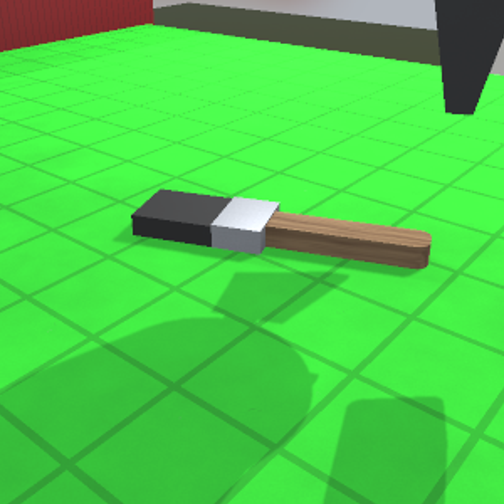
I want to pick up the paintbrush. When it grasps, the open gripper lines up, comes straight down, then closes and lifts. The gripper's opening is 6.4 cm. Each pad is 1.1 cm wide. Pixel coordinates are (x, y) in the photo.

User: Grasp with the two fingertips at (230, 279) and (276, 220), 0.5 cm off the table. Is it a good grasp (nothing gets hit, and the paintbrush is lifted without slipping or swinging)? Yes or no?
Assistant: No
